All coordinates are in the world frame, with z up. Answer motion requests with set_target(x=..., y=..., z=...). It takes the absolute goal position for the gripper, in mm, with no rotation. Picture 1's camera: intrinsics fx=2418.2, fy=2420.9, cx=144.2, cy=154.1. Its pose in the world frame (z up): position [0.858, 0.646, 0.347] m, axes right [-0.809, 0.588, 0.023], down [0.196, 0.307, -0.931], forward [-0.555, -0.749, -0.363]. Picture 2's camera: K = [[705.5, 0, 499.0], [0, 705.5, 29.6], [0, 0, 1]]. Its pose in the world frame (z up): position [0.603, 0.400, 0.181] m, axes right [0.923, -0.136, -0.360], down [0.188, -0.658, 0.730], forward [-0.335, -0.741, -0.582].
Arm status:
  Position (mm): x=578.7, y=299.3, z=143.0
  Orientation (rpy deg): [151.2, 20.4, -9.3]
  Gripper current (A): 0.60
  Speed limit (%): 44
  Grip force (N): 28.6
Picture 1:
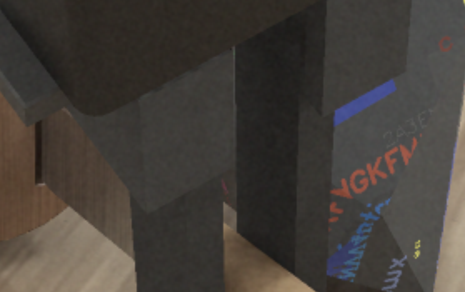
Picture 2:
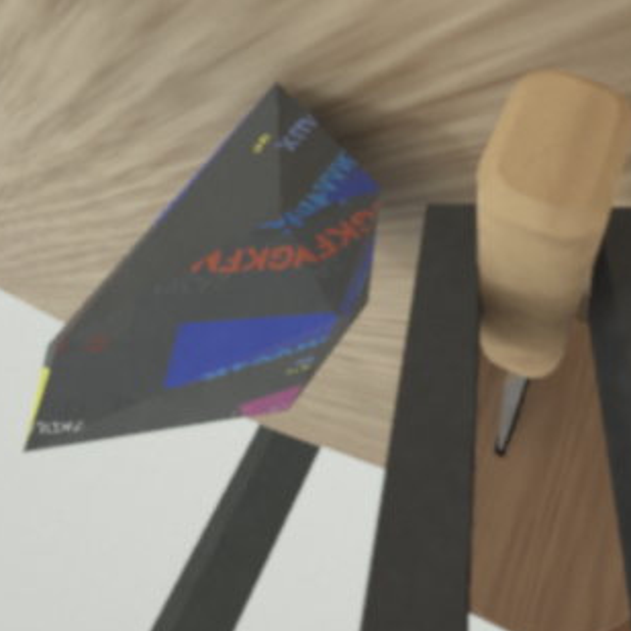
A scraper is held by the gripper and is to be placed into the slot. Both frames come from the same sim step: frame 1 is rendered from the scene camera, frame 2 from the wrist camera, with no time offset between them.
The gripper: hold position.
set_target(x=578.7, y=299.3, z=143.0)
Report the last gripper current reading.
0.60 A
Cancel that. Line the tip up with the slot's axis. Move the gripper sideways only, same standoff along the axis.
set_target(x=578.7, y=299.3, z=143.1)
